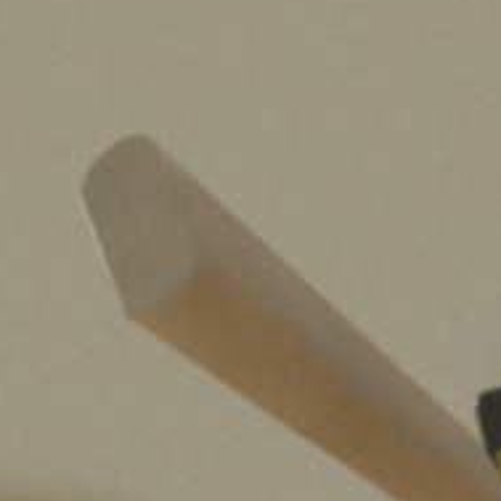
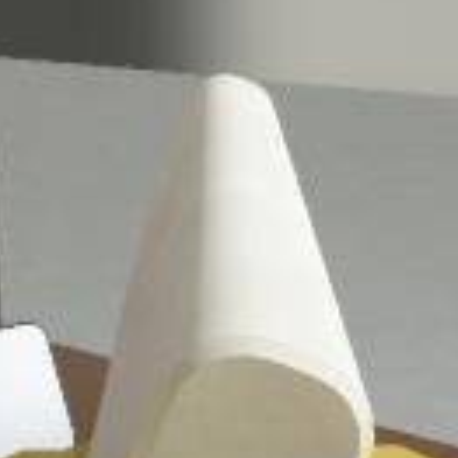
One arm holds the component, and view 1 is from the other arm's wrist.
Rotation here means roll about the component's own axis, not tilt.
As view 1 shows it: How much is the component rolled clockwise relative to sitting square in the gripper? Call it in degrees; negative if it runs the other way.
-23

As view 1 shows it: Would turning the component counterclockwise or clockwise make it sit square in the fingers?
Clockwise

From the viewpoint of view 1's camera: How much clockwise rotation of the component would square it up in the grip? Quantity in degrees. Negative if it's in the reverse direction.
23
